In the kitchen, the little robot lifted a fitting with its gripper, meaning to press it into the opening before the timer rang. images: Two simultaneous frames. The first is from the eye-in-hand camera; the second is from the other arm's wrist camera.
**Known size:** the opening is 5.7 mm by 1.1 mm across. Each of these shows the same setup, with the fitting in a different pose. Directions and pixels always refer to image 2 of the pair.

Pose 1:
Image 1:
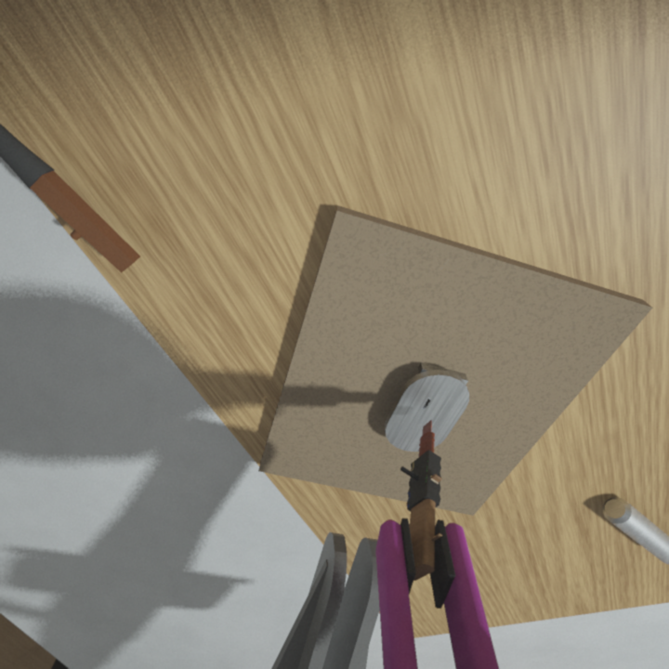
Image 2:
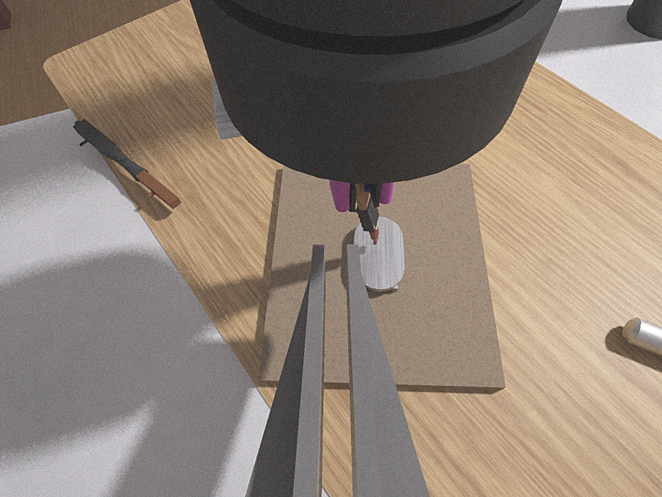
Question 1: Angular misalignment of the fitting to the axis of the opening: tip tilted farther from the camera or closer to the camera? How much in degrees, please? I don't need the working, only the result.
Farther, 3°

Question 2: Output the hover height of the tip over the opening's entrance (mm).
6.4 mm

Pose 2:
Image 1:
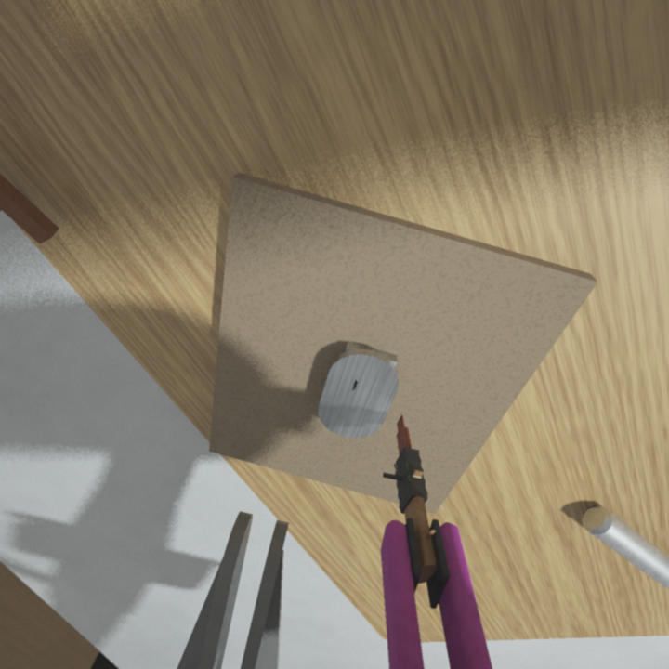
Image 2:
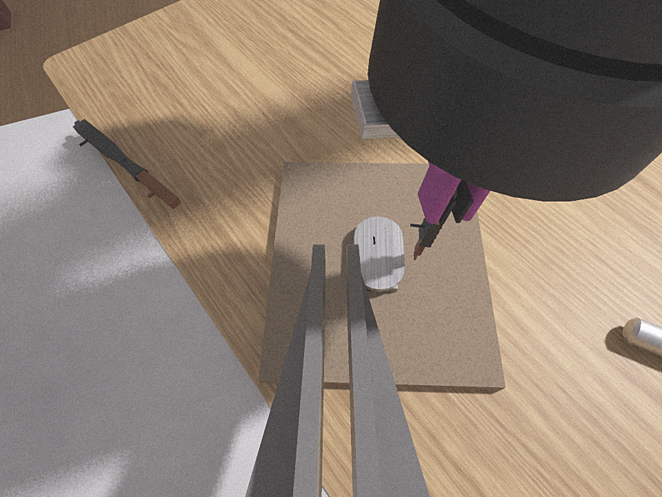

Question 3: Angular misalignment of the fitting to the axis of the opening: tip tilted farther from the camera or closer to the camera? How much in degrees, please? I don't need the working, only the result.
Closer, 4°

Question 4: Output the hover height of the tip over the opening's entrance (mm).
0.3 mm

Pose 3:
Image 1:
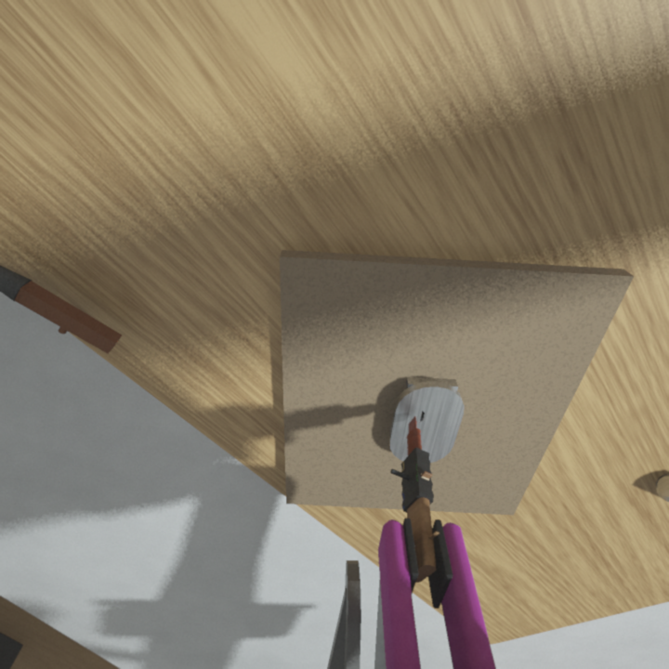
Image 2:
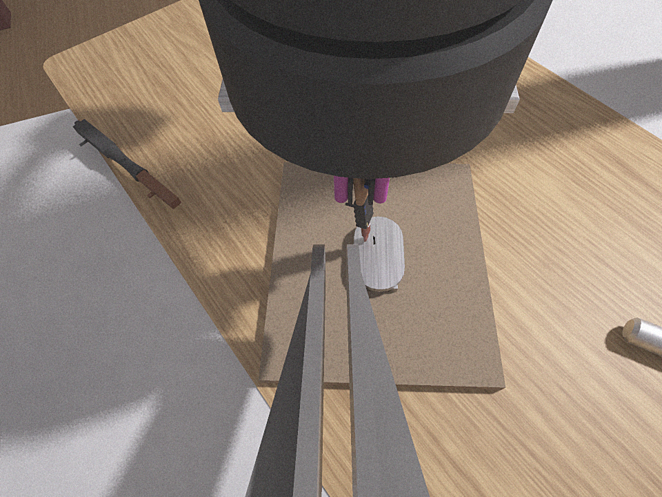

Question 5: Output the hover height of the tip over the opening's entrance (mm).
1.9 mm

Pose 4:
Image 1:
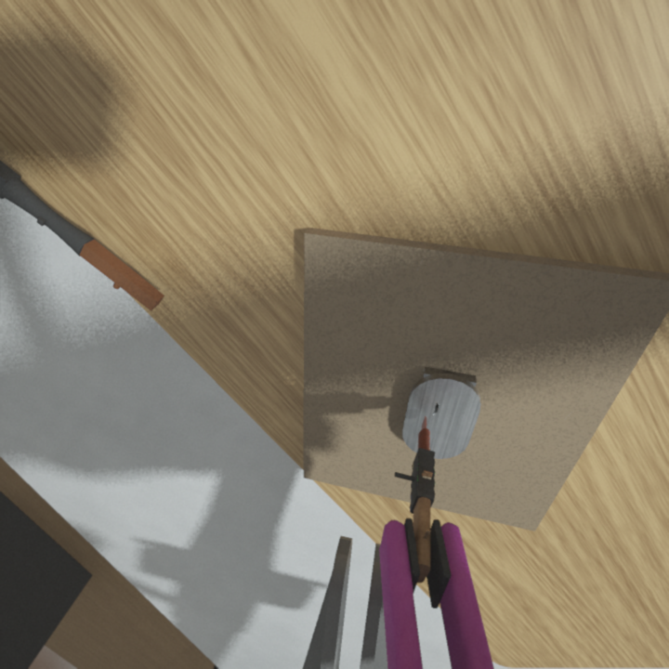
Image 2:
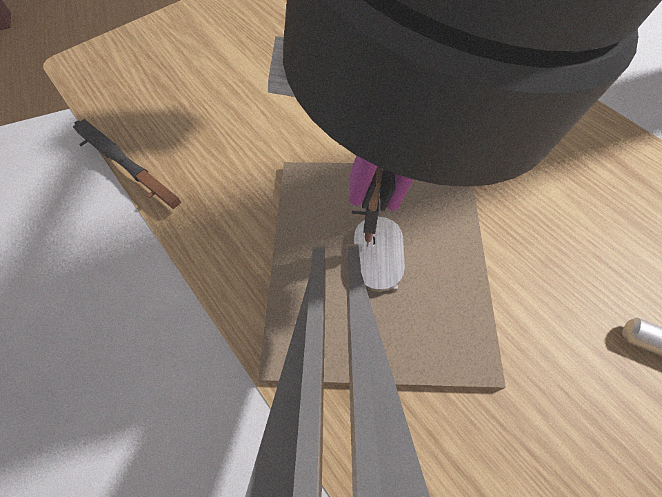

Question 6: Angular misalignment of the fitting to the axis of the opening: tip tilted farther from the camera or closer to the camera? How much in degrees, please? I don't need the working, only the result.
0°

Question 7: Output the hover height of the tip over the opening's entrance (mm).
3.2 mm

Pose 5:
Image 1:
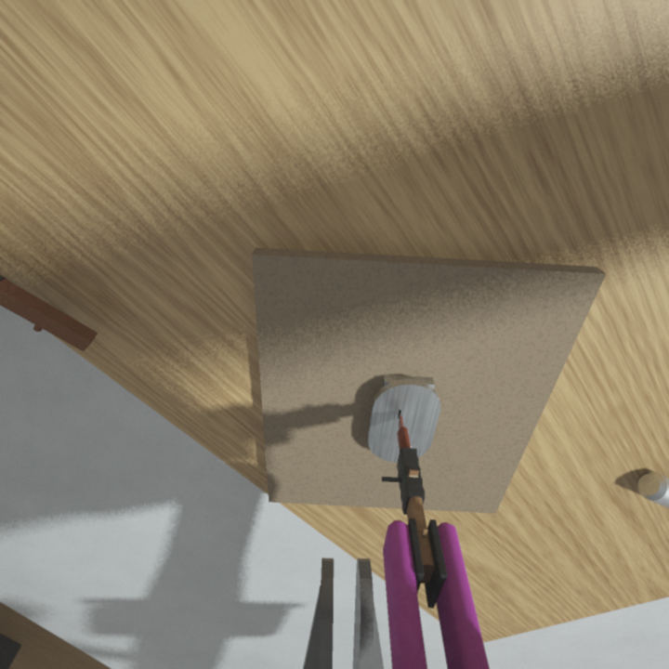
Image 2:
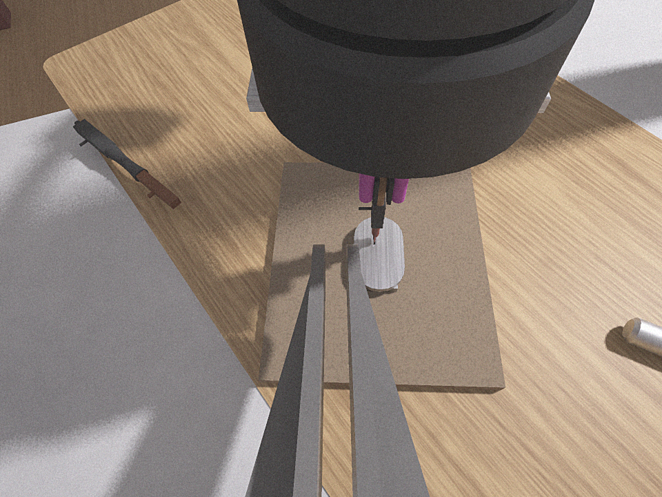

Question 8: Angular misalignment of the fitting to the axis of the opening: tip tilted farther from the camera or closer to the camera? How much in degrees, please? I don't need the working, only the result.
0°

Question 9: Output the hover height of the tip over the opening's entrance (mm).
2.1 mm

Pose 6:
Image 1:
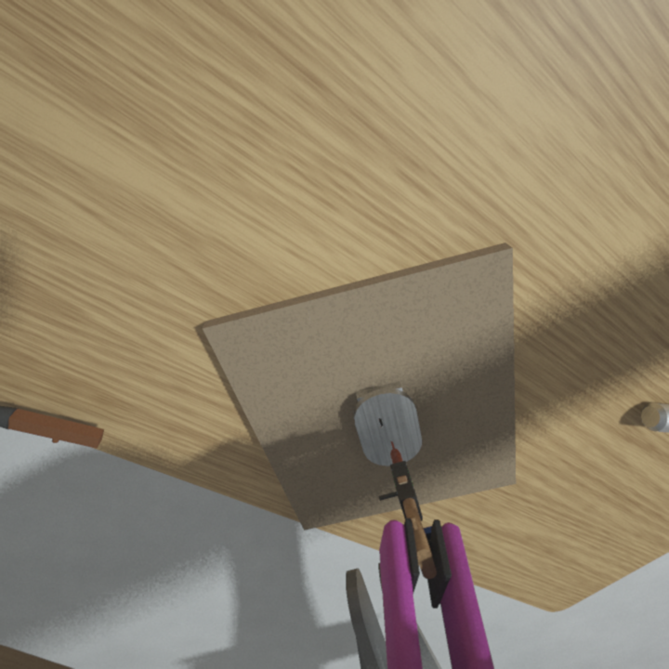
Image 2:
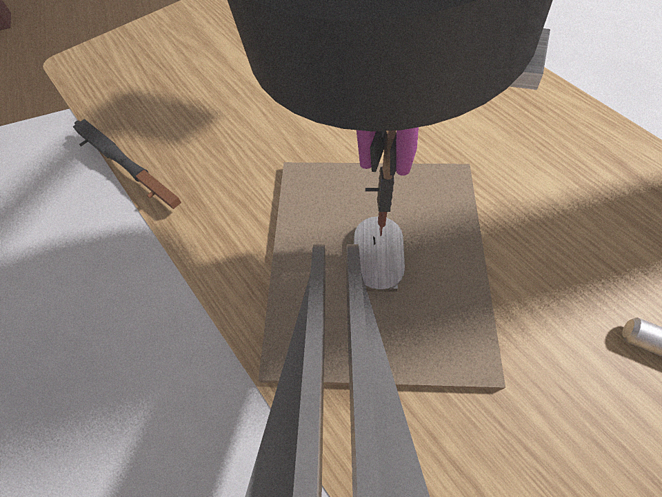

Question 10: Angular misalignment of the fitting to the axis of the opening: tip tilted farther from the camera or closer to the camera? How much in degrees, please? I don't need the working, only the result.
Closer, 15°

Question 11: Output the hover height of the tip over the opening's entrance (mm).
11.0 mm
